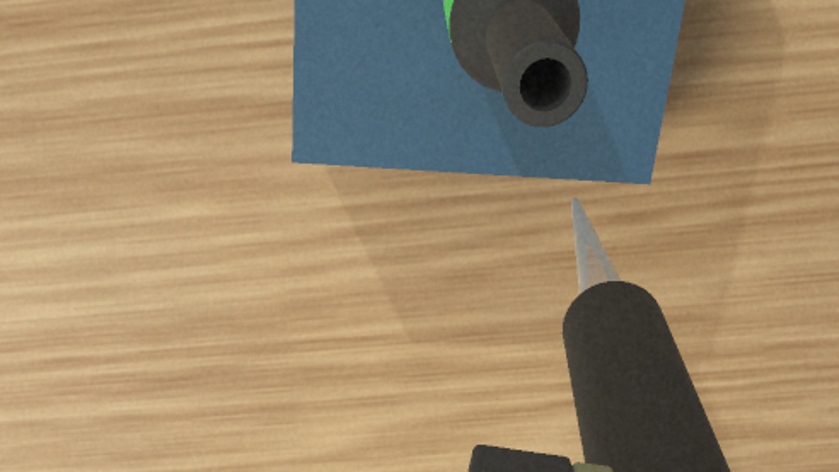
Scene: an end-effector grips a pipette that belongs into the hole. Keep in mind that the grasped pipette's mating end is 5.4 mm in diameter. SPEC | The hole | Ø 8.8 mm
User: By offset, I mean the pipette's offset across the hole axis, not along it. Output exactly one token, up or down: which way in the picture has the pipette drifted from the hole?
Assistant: down
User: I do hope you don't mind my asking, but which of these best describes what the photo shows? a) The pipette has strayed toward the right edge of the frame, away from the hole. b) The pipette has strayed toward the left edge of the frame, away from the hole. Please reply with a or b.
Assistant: b
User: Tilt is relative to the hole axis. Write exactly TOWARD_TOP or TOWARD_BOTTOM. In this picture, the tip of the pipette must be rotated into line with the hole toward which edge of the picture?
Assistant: TOWARD_TOP
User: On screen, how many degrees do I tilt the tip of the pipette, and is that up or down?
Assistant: 3.4°, up
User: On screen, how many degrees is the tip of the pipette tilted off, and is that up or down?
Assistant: 3.4°, down
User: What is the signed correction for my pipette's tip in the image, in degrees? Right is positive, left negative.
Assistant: -3.8°
